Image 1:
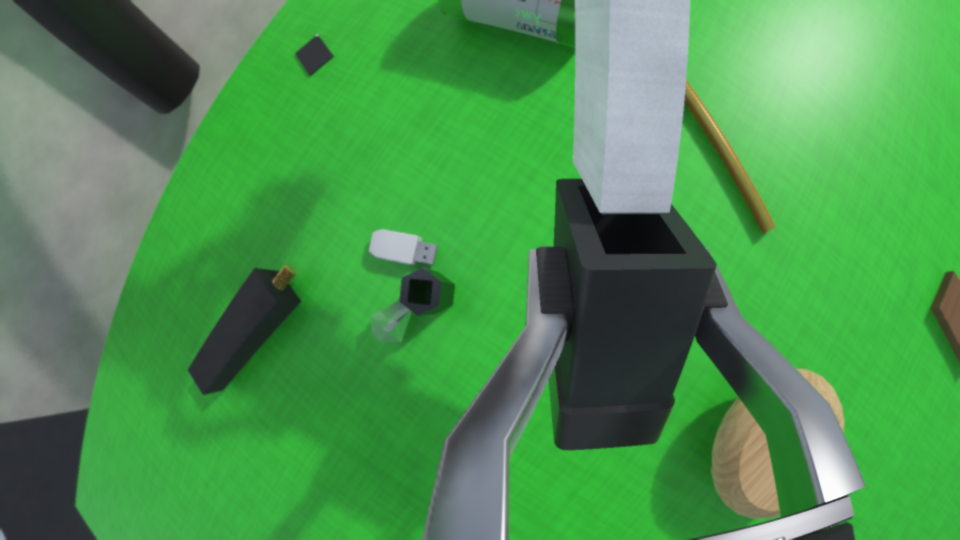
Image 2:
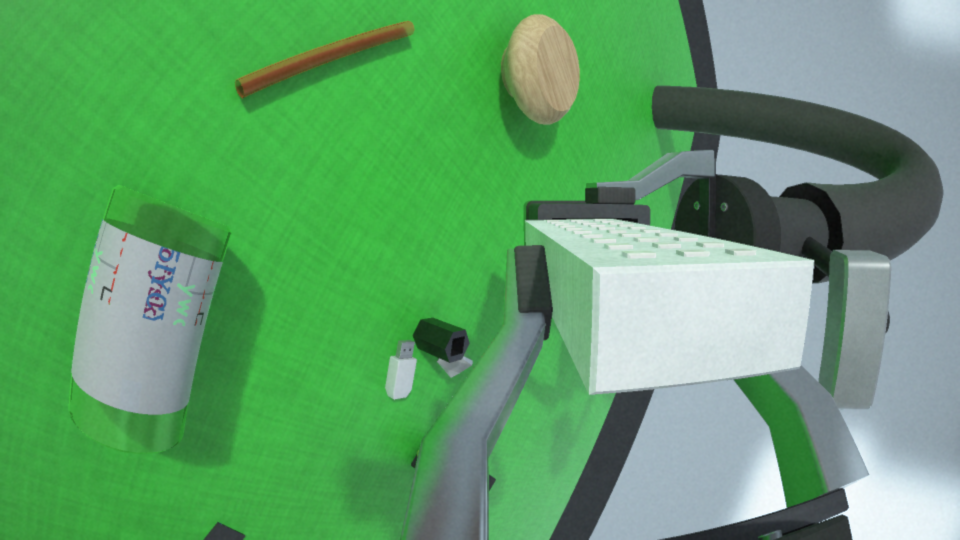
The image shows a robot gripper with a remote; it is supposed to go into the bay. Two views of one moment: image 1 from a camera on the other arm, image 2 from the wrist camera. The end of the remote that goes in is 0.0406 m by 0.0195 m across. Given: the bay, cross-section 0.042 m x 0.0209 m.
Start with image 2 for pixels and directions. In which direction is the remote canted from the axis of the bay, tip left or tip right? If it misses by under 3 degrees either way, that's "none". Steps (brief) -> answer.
Tip at (569, 240)
50 mm back along its center line: (594, 254)
If it were straight, that would be at (595, 254)
The difference has a component of 1.2 px left
At about 2.79 px/mm, that's 1.2 / 2.79 = 0.4 mm
Its back end leans asin(0.4 / 50) = 0° that way
Final answer: none

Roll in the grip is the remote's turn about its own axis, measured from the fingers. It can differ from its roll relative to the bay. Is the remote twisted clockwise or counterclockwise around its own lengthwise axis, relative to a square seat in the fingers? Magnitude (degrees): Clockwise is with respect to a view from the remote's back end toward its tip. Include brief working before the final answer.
Across its tip, its midline runs from (569, 221) to (569, 259)
Square in the fingers, that would run from (569, 221) to (569, 259)
So it's rolled about 0°
Final answer: 0 degrees

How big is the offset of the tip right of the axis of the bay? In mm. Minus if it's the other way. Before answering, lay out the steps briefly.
Tip at (569, 240), bay at (595, 240)
Gap along the axis ≈ 3.1 mm
Pushed straight in, it lands at (568, 240)
Its miss has a component of 27.6 px left
Scale that way ≈ 2.07 px/mm
Offset = 27.6 / 2.07 = 13.3 mm
Final answer: -13.3

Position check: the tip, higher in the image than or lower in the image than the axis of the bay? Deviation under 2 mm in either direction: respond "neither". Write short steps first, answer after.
Tip at (569, 240), bay at (595, 240)
Gap along the axis ≈ 3.1 mm
Pushed straight in, it lands at (568, 240)
Its miss has a component of 0.5 px down in the image
Scale that way ≈ 2.13 px/mm
Offset = 0.5 / 2.13 = 0.2 mm
Final answer: neither

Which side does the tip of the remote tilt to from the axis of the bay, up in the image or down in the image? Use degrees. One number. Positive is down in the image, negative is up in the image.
0
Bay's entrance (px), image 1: (625, 214)
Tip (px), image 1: (615, 186)
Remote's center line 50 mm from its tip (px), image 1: (624, 18)
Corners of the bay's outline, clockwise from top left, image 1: (577, 186), (639, 186), (686, 253), (605, 254)
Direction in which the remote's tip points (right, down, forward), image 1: [0.05, 0.84, 0.54]
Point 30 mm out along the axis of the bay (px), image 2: (613, 247)
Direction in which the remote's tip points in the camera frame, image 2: [0.03, -0.16, 0.99]
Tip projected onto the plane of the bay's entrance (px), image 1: (614, 195)

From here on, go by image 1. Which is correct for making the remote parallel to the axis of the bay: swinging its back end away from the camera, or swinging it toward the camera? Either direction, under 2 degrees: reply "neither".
neither
